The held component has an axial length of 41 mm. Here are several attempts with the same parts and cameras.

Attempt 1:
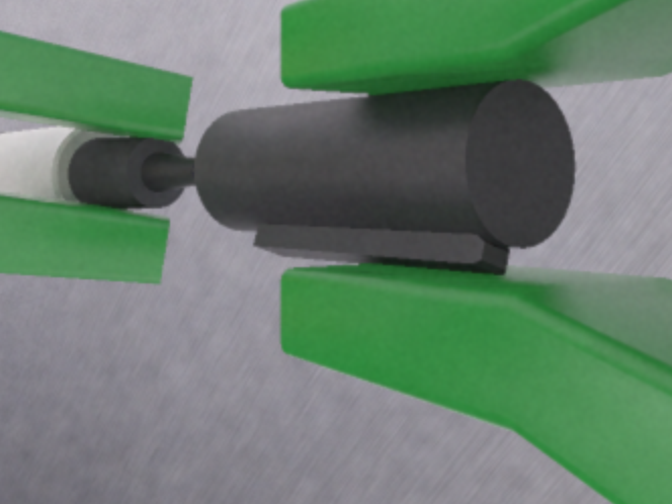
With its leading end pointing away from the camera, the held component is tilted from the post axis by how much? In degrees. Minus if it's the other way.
0
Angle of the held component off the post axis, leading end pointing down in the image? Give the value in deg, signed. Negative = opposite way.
0
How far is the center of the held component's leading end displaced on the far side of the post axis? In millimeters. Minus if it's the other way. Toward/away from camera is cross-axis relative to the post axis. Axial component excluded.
0
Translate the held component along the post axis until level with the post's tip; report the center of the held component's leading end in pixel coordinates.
(202, 171)
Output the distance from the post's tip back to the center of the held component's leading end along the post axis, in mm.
9 mm

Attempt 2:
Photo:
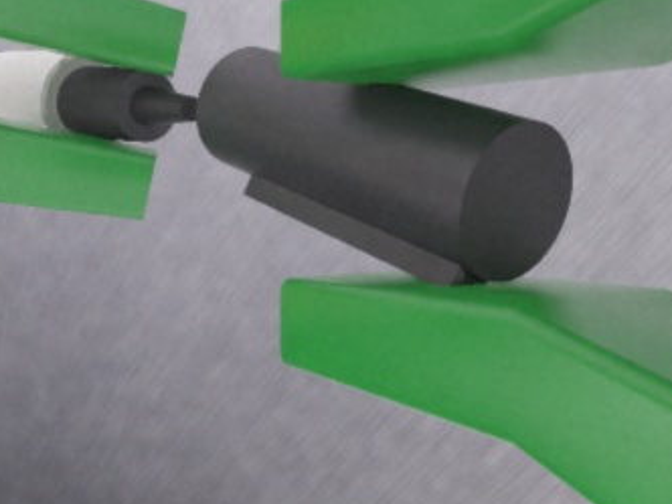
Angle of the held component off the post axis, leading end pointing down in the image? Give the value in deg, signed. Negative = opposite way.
-10
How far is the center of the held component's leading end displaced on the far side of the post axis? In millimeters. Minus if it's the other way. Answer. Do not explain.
2
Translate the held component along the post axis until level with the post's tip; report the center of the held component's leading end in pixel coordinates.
(207, 104)
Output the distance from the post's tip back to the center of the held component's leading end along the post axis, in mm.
8 mm

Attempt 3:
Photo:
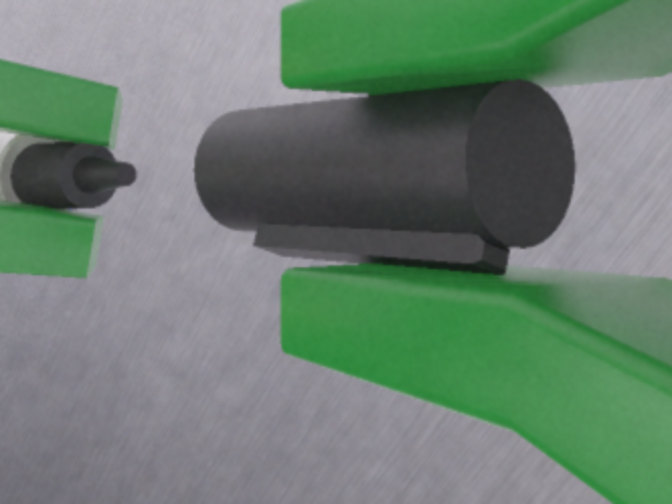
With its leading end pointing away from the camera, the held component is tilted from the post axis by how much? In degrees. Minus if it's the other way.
0
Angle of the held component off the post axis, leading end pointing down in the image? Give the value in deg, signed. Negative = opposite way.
0
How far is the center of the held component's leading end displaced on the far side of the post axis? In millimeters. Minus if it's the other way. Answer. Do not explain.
3
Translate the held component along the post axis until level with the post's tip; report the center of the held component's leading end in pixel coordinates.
(144, 172)
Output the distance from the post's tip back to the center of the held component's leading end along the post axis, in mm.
24 mm

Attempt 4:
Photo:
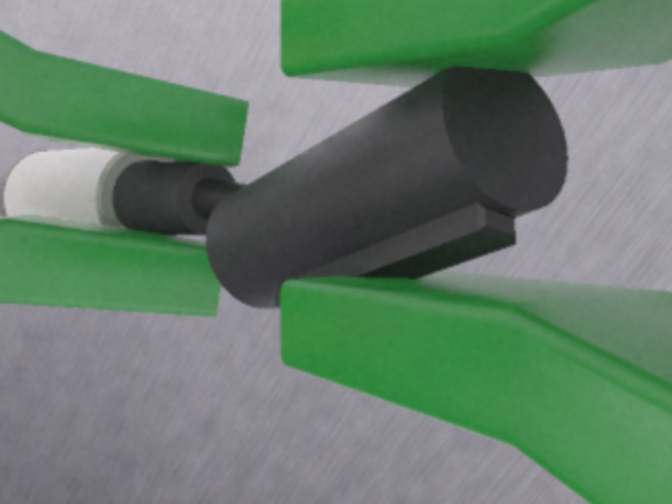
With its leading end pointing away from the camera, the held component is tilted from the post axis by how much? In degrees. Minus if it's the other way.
4
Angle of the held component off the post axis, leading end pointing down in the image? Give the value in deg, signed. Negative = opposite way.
17
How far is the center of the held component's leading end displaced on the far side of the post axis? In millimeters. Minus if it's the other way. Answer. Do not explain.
-1
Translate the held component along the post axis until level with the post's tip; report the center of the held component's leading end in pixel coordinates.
(247, 247)
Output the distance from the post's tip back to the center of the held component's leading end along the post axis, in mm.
2 mm

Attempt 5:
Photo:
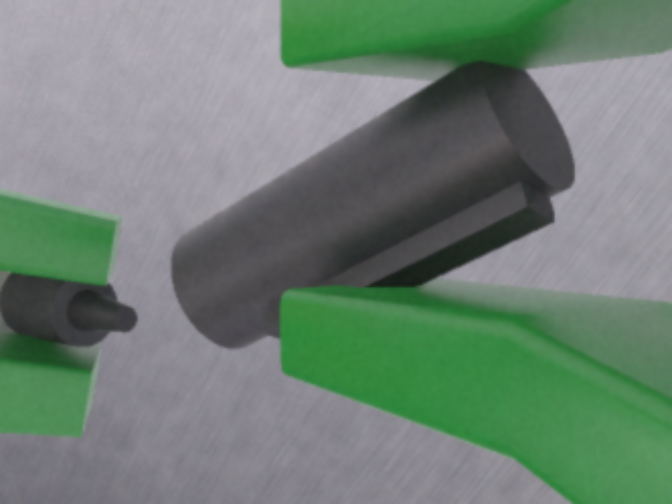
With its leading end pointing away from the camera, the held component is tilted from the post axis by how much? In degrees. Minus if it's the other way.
-9
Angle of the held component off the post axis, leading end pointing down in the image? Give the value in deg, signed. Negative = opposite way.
28
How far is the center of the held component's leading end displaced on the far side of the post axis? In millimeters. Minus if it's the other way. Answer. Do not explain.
2
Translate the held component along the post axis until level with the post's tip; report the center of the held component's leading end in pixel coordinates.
(150, 278)
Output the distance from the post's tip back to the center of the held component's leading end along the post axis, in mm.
15 mm

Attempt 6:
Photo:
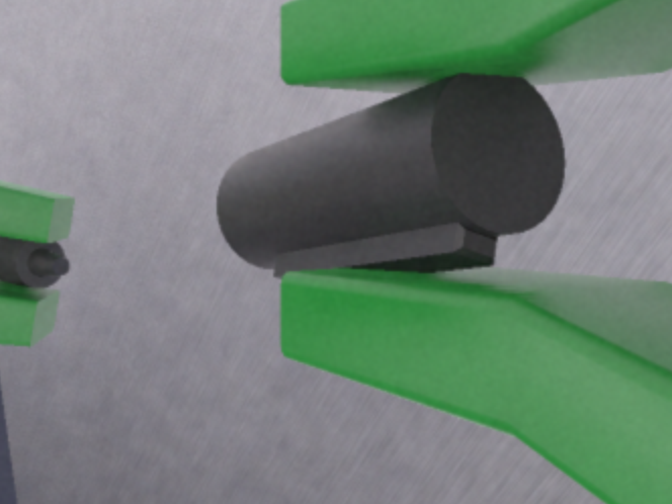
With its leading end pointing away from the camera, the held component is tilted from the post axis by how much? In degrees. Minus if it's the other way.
4
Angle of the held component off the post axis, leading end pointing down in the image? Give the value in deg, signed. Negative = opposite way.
8
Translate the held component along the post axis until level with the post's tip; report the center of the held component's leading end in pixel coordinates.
(70, 202)
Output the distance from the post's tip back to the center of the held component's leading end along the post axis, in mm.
68 mm

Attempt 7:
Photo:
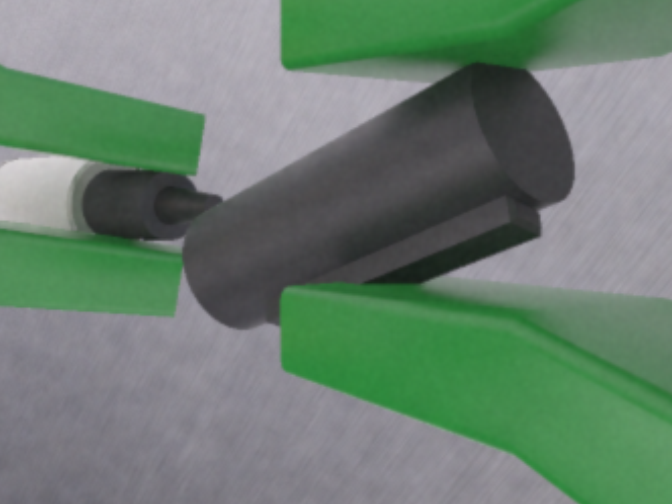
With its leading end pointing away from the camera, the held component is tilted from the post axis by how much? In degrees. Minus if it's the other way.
-6
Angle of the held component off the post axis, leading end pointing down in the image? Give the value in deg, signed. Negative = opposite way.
22
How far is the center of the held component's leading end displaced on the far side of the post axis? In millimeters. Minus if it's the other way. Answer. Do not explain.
-6
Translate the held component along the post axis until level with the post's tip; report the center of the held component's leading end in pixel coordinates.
(174, 262)
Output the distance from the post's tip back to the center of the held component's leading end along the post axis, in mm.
13 mm

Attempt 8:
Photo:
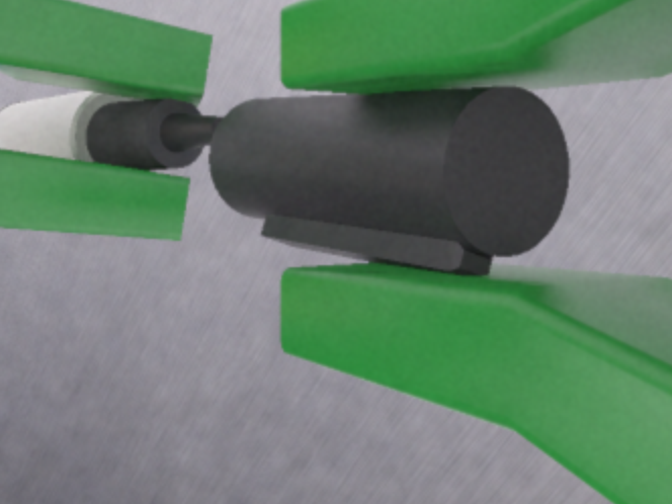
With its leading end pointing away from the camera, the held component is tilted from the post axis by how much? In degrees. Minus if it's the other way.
6
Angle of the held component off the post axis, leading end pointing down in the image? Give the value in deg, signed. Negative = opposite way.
-3
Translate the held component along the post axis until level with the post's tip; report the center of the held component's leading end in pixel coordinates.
(223, 159)
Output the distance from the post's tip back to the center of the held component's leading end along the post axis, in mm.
8 mm
